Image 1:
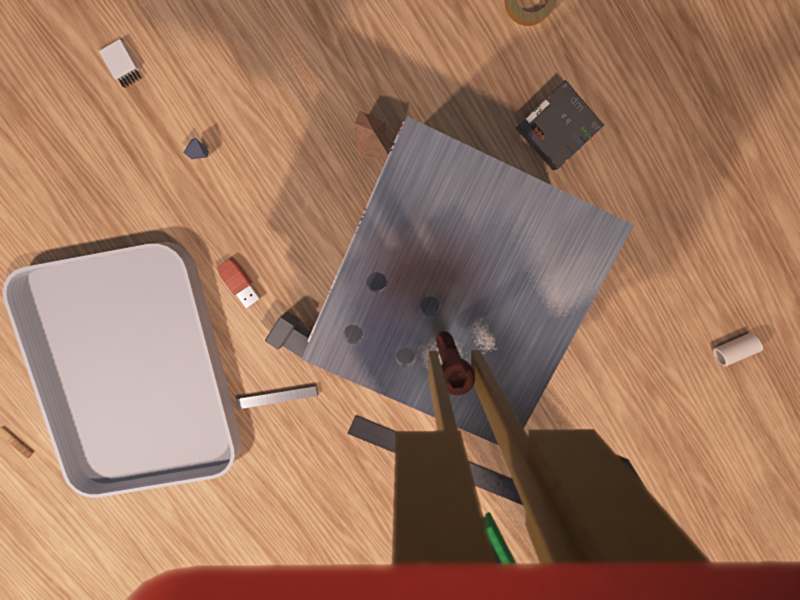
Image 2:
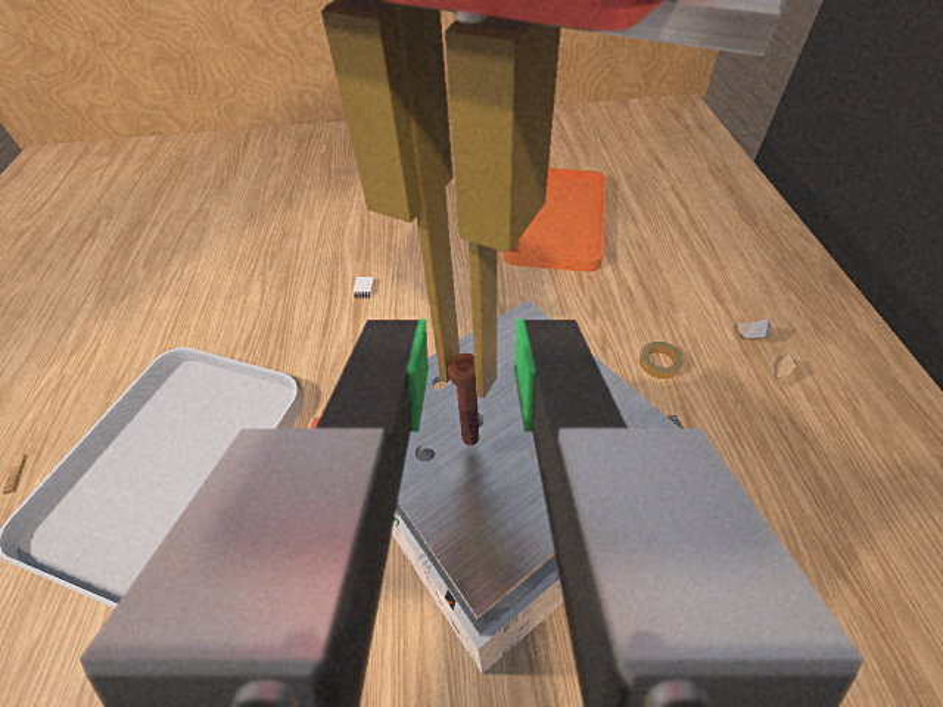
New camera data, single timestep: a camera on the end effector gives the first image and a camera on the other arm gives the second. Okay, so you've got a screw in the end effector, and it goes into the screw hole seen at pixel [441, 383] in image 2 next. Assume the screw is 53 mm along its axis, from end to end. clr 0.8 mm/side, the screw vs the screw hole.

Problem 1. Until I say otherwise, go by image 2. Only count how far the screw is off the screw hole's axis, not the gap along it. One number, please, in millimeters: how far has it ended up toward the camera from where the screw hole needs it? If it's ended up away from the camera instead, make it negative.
+38.5 mm
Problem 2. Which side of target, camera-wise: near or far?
Near.
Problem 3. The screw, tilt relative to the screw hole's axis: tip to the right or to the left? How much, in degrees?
0.0 degrees
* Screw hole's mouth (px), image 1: [376, 282]
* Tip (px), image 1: [444, 339]
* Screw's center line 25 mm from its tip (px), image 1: [449, 355]
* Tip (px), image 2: [470, 438]
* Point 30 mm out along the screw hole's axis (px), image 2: [435, 344]
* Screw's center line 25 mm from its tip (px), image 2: [468, 407]
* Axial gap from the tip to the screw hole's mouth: 9.0 mm
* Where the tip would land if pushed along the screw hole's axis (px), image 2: [471, 447]
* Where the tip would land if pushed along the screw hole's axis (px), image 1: [442, 334]
